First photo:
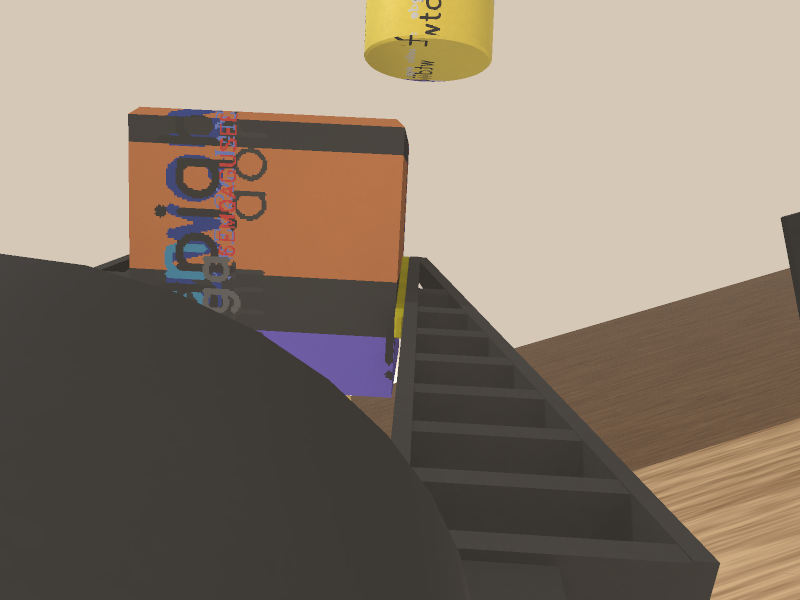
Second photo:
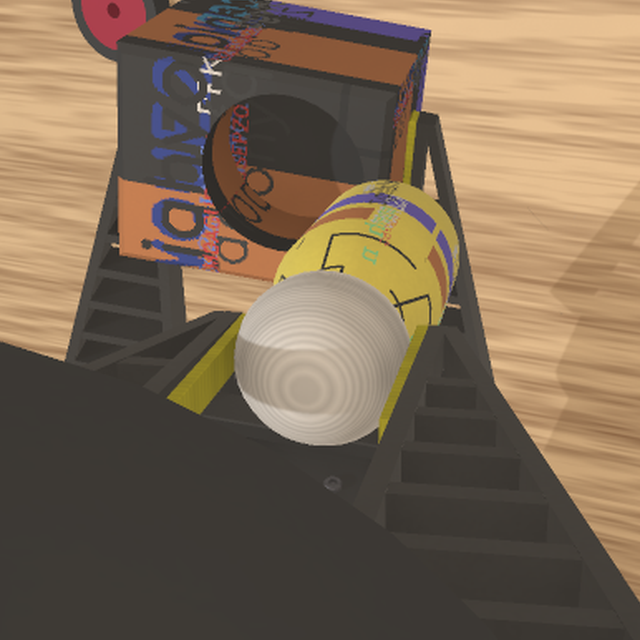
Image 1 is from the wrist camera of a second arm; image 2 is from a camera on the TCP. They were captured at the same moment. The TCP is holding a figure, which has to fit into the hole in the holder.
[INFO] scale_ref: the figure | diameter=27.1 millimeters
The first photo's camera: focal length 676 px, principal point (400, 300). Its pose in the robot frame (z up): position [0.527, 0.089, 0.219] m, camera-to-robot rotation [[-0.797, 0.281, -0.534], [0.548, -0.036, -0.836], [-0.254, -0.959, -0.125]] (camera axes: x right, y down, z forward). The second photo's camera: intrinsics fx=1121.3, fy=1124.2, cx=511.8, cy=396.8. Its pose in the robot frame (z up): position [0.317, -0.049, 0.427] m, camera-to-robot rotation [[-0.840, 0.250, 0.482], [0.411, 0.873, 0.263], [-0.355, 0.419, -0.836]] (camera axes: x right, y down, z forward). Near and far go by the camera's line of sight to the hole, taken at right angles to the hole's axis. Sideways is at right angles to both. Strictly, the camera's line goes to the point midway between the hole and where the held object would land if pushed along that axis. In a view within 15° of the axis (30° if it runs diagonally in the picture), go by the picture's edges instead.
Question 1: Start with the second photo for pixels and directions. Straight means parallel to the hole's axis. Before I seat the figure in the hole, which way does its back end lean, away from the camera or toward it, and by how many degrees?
Toward the camera, by 8 degrees.
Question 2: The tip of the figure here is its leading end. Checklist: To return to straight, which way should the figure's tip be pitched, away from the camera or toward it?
The tip should be pitched 8° toward the camera.
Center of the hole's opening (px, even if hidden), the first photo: (319, 126)
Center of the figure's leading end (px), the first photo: (427, 61)
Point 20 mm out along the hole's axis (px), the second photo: (257, 213)
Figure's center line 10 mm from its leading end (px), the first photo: (429, 15)
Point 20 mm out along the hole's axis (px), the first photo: (322, 33)
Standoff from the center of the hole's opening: 14.0 mm
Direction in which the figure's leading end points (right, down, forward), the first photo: [-0.04, 1.00, 0.00]
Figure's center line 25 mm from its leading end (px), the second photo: (365, 289)
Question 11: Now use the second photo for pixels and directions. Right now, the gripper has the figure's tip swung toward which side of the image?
Right
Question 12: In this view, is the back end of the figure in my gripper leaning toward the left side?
Yes
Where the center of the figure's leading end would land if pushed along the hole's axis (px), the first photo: (424, 129)
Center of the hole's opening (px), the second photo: (283, 176)
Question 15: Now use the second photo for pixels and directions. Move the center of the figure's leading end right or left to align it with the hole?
Left
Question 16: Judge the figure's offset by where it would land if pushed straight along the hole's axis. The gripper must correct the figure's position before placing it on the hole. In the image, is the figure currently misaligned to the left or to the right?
To the right
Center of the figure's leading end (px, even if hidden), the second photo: (388, 252)
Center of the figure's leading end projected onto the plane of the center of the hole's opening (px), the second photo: (399, 224)
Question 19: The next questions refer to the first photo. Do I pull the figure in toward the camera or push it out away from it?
Push it out away from the camera, 7.5 mm.
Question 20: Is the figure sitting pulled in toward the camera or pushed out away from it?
Pulled in toward the camera, 7.5 mm.
